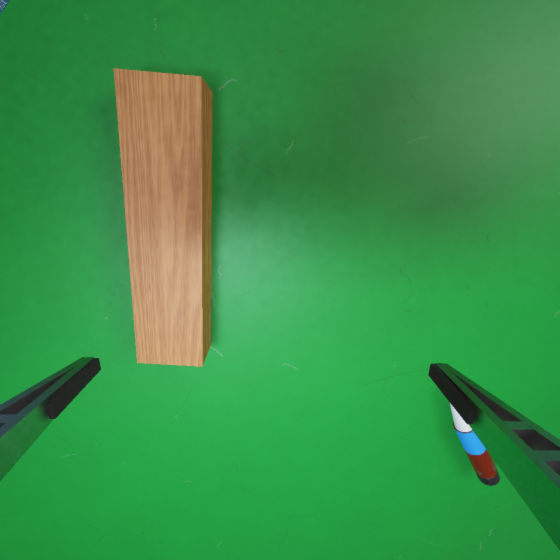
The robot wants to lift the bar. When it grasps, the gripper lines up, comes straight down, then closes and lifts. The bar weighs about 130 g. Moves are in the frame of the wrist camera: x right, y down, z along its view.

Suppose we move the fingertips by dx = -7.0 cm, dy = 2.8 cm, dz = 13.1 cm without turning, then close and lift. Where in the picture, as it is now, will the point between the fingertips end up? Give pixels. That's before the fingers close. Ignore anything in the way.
(181, 353)

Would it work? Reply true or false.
false
